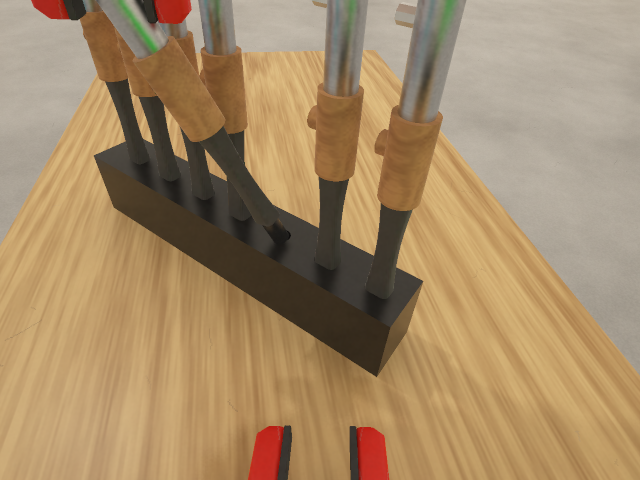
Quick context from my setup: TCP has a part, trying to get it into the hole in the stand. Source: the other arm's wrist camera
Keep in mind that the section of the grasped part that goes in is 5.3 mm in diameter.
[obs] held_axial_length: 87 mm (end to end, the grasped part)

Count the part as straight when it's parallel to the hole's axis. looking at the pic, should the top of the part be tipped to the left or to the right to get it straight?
right

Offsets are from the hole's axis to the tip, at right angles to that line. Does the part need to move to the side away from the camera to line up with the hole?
Yes

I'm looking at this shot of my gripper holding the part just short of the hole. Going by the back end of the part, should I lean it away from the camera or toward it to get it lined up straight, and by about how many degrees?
Away from the camera, 2°

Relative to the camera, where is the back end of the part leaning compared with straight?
Toward the camera

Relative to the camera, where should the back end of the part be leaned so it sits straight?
Away from the camera
